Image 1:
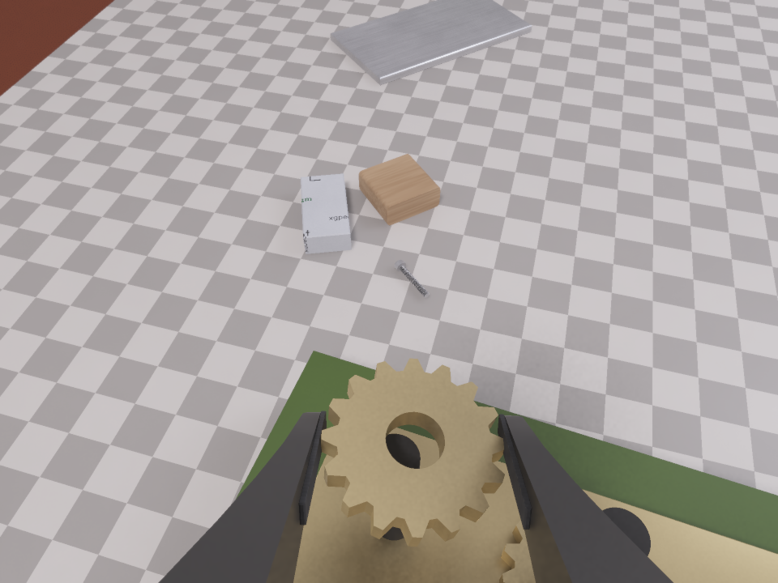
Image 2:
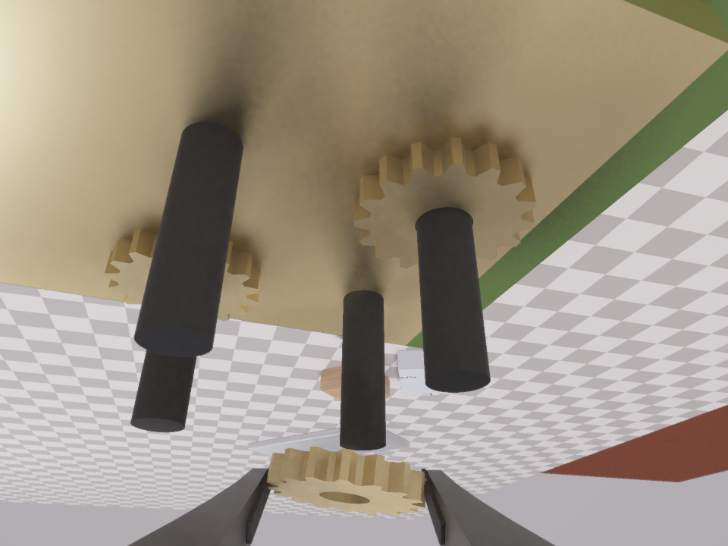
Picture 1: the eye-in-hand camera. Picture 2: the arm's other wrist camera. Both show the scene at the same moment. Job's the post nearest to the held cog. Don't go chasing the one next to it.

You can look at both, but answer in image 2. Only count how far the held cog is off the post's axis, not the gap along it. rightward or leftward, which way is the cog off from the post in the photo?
leftward

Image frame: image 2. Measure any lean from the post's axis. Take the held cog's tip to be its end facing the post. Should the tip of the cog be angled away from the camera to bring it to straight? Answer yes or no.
no

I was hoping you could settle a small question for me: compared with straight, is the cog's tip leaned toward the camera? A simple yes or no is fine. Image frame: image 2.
No

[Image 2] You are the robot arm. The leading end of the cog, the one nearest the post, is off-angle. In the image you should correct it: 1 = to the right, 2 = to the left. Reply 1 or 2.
2

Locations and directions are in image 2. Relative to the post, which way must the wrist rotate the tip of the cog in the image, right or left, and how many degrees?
Left, 7 degrees

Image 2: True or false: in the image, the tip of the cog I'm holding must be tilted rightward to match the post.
False

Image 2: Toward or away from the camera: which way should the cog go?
Away from the camera

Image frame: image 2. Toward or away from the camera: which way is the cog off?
Toward the camera
